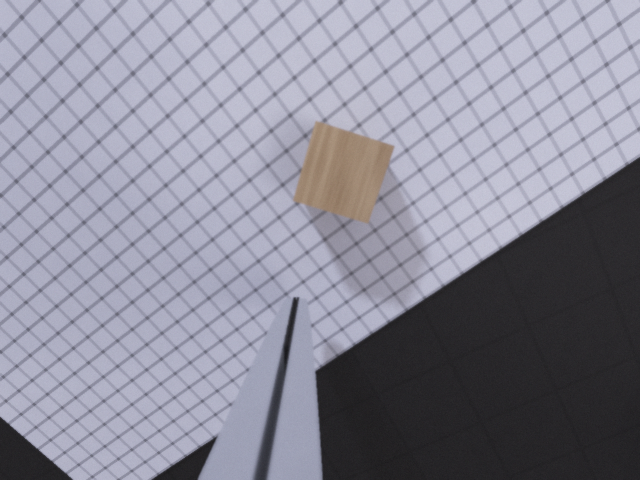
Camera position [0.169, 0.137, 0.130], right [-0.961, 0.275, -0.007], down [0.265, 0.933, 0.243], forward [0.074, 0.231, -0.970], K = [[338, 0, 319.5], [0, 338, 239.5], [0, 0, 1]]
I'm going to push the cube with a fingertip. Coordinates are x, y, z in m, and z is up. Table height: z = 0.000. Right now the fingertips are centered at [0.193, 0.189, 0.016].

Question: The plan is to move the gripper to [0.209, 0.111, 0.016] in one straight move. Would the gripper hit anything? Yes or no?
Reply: No
